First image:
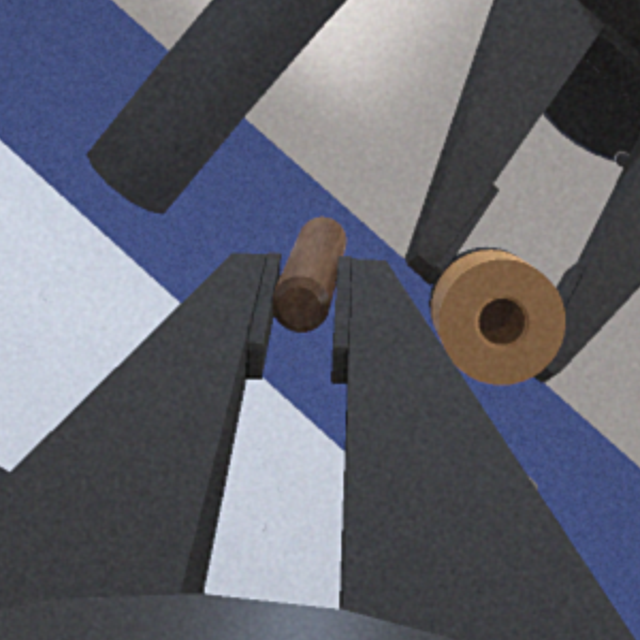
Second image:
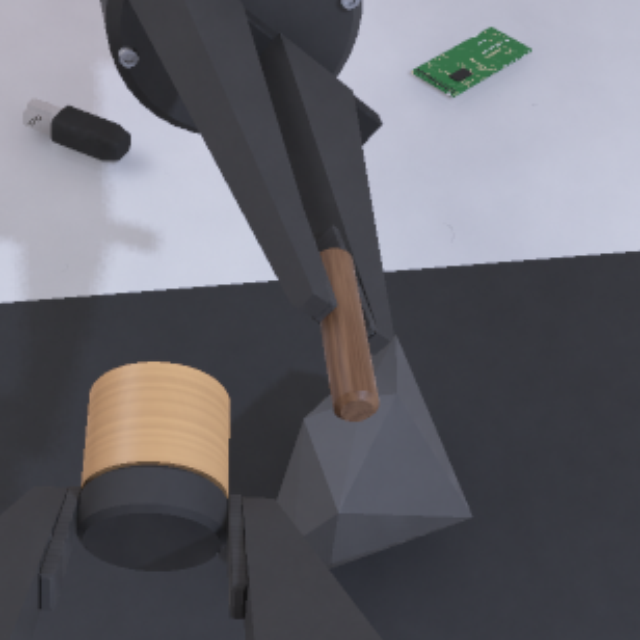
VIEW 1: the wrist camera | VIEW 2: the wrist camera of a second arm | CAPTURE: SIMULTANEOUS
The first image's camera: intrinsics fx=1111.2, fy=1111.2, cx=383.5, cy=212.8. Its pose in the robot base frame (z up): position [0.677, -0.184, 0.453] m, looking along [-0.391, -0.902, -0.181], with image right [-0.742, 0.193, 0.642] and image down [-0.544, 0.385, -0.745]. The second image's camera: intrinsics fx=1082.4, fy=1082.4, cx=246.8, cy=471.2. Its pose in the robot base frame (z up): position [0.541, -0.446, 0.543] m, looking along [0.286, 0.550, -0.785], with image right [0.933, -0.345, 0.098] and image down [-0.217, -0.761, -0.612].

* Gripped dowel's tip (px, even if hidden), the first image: [323, 238]
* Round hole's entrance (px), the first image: [502, 322]
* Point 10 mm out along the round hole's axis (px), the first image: [510, 332]
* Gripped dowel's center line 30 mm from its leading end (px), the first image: [305, 291]
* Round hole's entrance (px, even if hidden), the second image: [159, 401]
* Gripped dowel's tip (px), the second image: [357, 411]
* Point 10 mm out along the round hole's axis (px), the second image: [162, 348]
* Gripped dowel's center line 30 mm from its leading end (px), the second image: [336, 286]
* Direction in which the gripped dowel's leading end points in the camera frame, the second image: [0.07, 0.79, -0.61]
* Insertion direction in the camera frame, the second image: [-0.01, 0.87, -0.48]
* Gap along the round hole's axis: 5.6 mm
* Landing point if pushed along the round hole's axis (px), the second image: [358, 440]
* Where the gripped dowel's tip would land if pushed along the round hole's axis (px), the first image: [323, 235]

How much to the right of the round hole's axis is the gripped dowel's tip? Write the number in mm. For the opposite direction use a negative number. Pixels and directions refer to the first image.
-30.1

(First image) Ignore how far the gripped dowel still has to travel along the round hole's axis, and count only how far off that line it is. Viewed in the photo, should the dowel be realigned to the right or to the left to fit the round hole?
Right

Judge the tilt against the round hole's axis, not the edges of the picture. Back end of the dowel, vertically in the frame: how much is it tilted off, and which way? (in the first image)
9°, down

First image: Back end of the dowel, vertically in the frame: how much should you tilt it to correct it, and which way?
9°, up

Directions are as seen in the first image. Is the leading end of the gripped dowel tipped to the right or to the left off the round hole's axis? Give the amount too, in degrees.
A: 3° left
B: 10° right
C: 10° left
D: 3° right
D

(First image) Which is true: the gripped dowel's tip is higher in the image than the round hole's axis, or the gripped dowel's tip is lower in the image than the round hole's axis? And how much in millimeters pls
Higher, 14.7 mm

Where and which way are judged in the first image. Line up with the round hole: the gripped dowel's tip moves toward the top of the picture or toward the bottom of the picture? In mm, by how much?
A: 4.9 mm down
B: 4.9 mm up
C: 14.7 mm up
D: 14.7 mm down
D

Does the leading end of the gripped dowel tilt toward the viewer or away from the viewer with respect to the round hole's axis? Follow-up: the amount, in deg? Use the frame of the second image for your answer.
Toward, 9°
